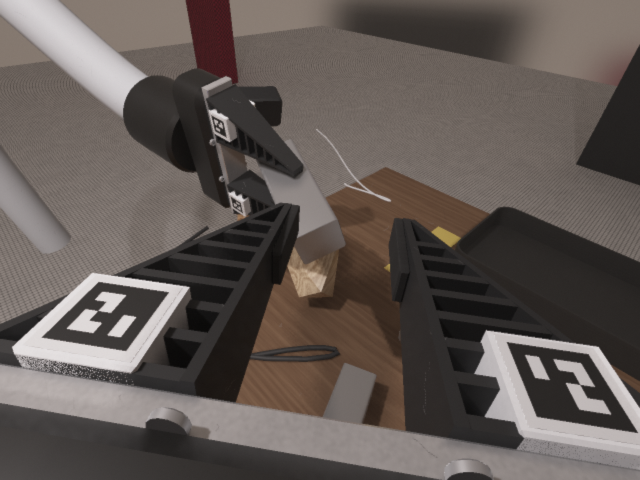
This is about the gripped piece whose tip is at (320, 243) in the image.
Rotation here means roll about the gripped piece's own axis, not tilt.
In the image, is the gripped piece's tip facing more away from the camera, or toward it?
toward
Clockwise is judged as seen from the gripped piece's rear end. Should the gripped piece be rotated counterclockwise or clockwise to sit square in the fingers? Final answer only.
counterclockwise
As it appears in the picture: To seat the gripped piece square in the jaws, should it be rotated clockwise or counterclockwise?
clockwise
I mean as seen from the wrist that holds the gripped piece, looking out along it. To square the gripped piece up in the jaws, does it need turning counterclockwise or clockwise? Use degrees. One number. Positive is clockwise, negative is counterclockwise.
-16
